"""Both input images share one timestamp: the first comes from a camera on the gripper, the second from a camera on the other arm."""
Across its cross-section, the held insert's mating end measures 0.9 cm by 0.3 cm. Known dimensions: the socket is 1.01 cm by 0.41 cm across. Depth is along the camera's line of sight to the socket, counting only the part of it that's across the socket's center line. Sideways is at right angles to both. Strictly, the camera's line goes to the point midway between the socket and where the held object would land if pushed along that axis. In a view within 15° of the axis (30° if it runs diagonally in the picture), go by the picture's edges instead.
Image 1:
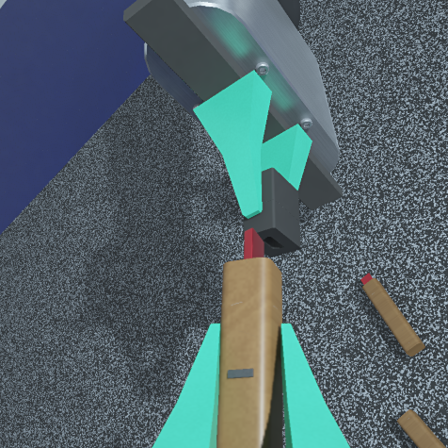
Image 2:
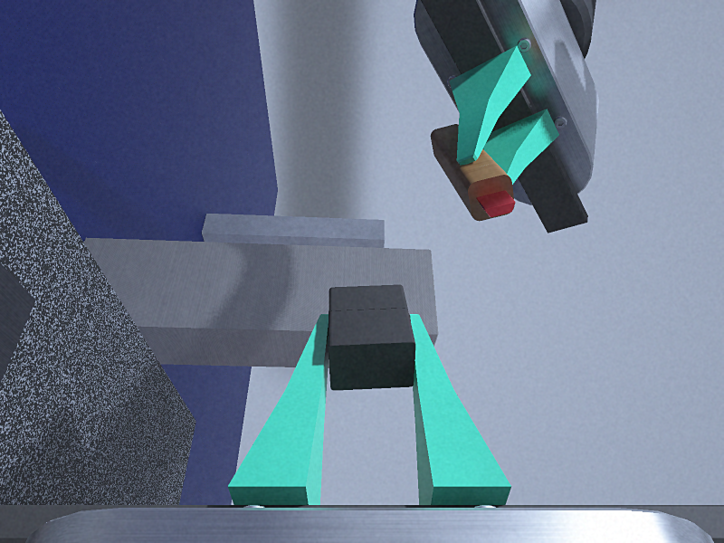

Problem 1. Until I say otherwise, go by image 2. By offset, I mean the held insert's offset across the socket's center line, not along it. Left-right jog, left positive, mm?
43 mm
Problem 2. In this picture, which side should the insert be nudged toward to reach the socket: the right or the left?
It should be nudged toward the left.
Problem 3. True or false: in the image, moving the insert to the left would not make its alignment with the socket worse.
True
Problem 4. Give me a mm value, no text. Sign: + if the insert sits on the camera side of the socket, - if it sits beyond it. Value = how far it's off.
3
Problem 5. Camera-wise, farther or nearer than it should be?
Nearer
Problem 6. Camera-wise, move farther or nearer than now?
Farther
